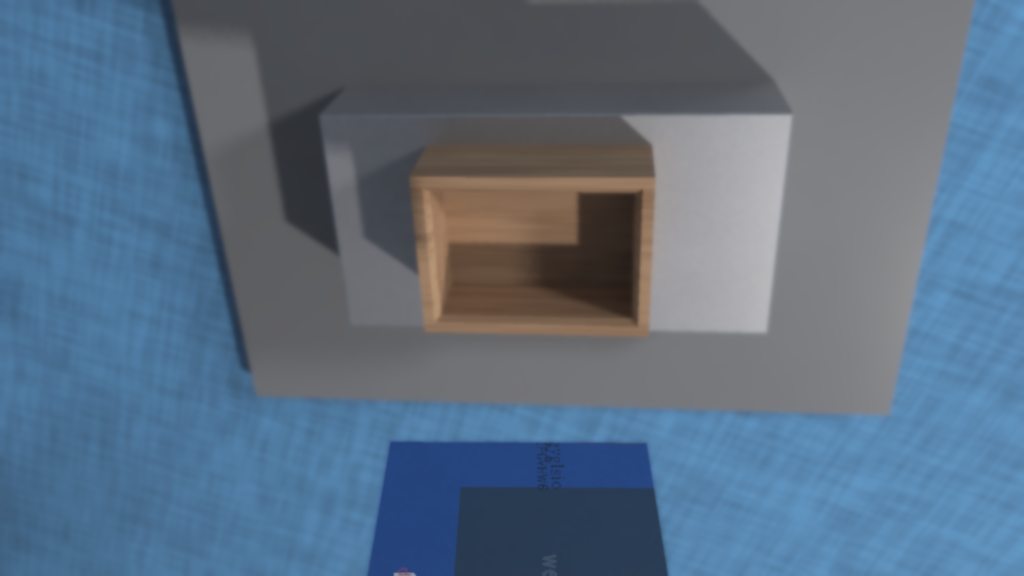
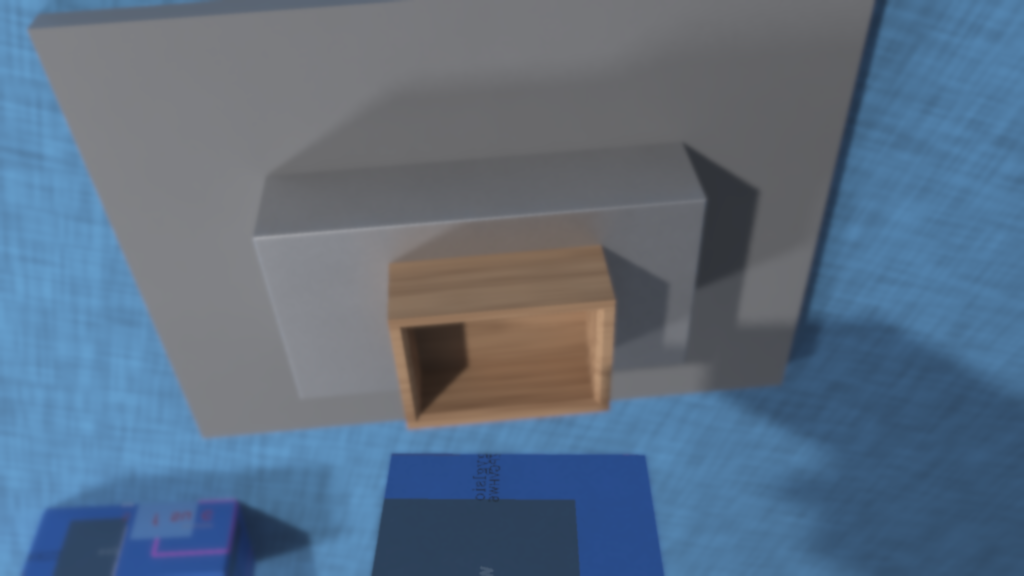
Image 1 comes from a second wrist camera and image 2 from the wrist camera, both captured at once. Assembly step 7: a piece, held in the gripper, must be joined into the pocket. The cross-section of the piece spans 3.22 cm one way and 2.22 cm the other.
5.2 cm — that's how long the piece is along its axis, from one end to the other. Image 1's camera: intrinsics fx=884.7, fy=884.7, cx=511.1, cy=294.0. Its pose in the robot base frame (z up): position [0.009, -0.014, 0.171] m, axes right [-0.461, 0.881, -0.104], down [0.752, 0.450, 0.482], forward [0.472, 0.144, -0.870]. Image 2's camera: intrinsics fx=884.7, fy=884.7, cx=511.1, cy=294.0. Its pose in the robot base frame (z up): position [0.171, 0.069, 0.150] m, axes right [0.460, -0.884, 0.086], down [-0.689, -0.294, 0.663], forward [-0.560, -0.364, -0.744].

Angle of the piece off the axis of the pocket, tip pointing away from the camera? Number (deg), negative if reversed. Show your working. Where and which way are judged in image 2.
Tip at (518, 507)
10 mm back along its center line: (517, 569)
If it were straight, that would be at (525, 574)
The difference has a component of 5.0 px nearer to the camera
At about 4.25 px/mm, that's 5.0 / 4.25 = 1.2 mm
Its back end leans asin(1.2 / 10) = 7° that way, so its tip points further from the camera
Final answer: 7
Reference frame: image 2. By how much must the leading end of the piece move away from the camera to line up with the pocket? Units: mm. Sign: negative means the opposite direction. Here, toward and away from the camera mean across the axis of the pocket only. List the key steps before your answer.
Image 2: tip at (518, 507), pocket at (505, 368)
Image 1: tip at (518, 496), pocket at (533, 259)
Let g be the gap along the axis, d the offset away from image 2's camera, and s the offset to the right in image 2
s ≈ -0.5 mm
In image 2 it looks 18.7 mm out along the axis: 0.73 g + 0.69 d = 18.7
In image 1 it looks 31.5 mm out along the axis: 0.46 g - 0.87 d + 0.19 s = 31.5
Solving: g = 40.0 mm, d = -15.2 mm
Final answer: 15.2
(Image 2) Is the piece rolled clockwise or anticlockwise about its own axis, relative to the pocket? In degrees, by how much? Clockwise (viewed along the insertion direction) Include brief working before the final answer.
Across its tip, its midline runs from (405, 506) to (631, 508)
Matched to the pocket, that would run from (405, 510) to (631, 504)
So it's rolled about 2° clockwise
Final answer: 2° clockwise
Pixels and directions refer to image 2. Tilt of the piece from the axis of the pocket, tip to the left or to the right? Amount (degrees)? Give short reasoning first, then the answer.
Tip at (518, 507)
10 mm back along its center line: (517, 569)
If it were straight, that would be at (525, 574)
The difference has a component of 6.9 px to the left
At about 7.94 px/mm, that's 6.9 / 7.94 = 0.9 mm
Its back end leans asin(0.9 / 10) = 5° that way, so its tip points to the right
Final answer: 5° right
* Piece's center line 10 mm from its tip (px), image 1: (517, 558)
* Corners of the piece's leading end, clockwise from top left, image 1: (398, 441), (638, 442), (626, 547), (409, 545)
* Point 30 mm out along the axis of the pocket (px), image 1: (514, 358)
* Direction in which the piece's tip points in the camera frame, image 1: [0.01, -0.58, 0.82]
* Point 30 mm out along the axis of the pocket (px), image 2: (521, 508)
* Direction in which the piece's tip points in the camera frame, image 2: [0.01, -0.58, 0.82]
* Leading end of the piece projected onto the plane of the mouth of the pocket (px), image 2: (496, 306)
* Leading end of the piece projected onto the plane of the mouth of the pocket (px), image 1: (540, 338)
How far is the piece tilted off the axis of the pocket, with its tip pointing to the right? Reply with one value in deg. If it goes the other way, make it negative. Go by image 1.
-6
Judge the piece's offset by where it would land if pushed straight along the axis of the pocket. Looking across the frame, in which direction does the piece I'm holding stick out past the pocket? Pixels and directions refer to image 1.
To the right.
